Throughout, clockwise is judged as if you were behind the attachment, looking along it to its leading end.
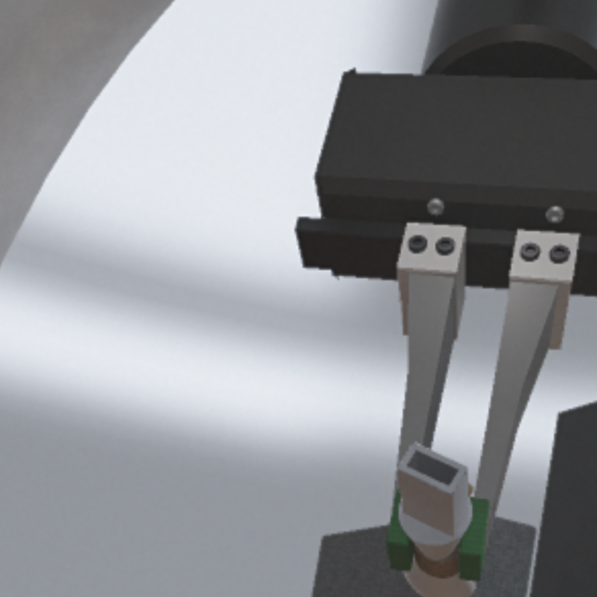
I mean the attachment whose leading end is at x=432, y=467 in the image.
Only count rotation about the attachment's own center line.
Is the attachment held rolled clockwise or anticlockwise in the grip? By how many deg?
anticlockwise, 19.3°
